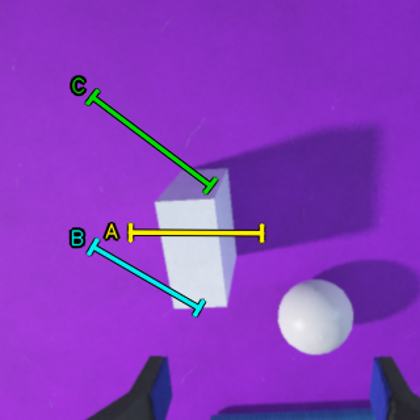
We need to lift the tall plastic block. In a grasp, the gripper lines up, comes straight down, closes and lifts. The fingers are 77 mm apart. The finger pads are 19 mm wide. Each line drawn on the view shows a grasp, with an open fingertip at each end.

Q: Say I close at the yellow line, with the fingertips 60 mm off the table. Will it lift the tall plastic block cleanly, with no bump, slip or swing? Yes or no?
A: Yes
